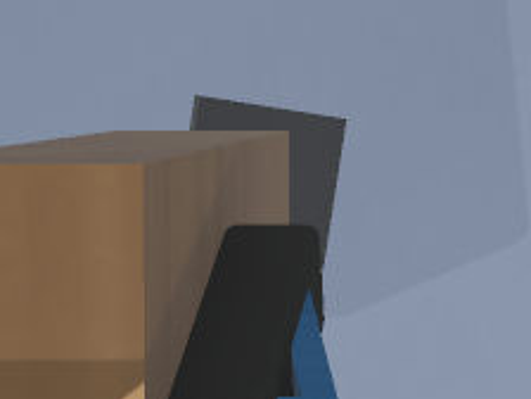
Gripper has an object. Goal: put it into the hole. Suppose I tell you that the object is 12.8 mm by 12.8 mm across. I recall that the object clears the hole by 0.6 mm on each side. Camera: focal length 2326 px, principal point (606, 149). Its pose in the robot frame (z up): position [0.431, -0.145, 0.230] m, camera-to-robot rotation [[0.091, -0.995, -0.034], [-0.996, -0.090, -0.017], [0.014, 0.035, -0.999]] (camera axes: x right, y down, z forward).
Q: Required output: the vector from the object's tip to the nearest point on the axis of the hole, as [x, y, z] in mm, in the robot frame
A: [0.3, 1.8, 0.0]
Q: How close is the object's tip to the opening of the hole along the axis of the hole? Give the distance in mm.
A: Can't tell exactly from nearly end-on: probably 38 to 61 mm. A look from the side would settle it.
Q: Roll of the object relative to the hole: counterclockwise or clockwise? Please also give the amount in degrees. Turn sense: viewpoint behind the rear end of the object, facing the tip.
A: counterclockwise, 9.1°
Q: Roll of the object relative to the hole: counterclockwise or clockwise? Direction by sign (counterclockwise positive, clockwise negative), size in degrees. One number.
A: +9.1
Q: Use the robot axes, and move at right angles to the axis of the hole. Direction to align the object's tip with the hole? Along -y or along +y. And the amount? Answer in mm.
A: +y, 2 mm
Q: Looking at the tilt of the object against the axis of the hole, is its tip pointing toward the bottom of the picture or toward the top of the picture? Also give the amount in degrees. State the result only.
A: 0.0°
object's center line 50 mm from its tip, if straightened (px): (43, 283)
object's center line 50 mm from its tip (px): (43, 283)
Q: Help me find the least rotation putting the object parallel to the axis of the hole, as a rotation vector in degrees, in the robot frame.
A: [0, 0, 0]
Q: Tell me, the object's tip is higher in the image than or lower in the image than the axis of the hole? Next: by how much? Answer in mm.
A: 0 mm
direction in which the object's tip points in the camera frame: [-0.01, -0.04, 1.00]
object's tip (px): (201, 219)
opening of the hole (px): (259, 182)
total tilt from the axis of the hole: 0.0°
